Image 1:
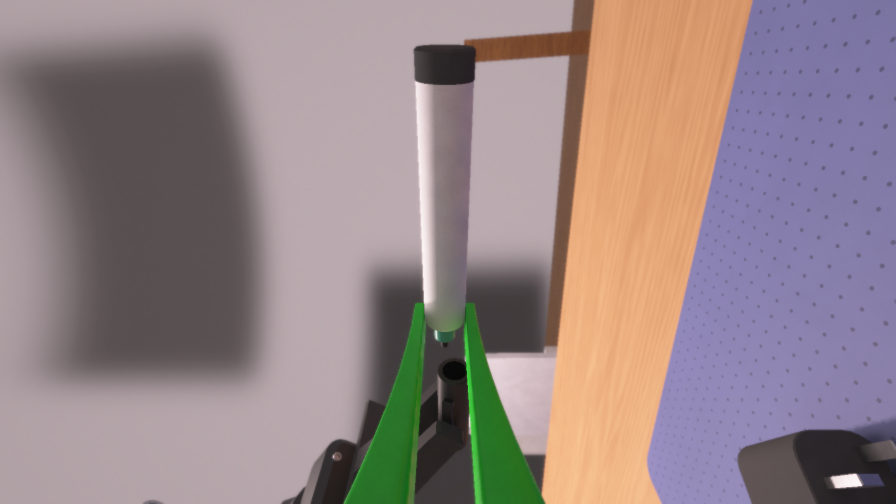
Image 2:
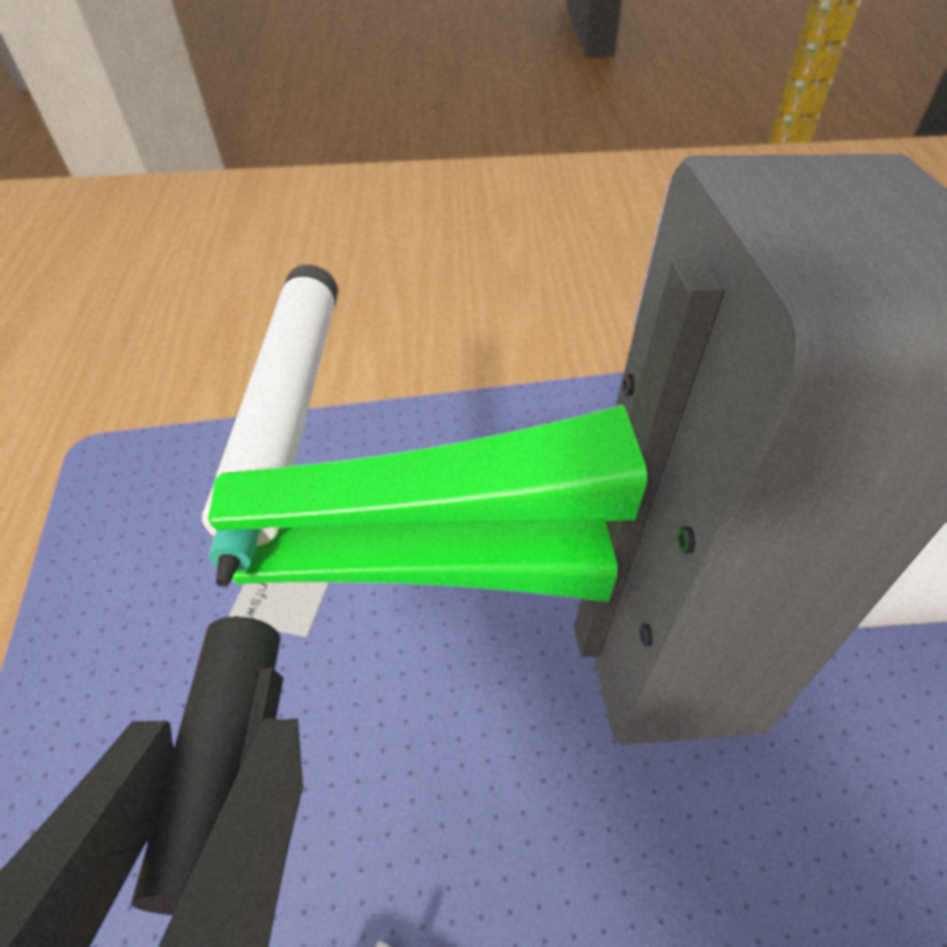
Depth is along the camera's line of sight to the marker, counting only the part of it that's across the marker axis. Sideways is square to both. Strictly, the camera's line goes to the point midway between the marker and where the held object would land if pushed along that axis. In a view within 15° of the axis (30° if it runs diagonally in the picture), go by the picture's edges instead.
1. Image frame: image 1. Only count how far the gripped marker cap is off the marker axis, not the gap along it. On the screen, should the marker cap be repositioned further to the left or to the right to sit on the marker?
It should be repositioned further to the left.

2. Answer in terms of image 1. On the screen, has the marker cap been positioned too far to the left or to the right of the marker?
It has been positioned too far to the right.

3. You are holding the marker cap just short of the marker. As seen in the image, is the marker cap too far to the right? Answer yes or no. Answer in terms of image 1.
Yes

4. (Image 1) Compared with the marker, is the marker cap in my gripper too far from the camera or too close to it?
It's too close to the camera.
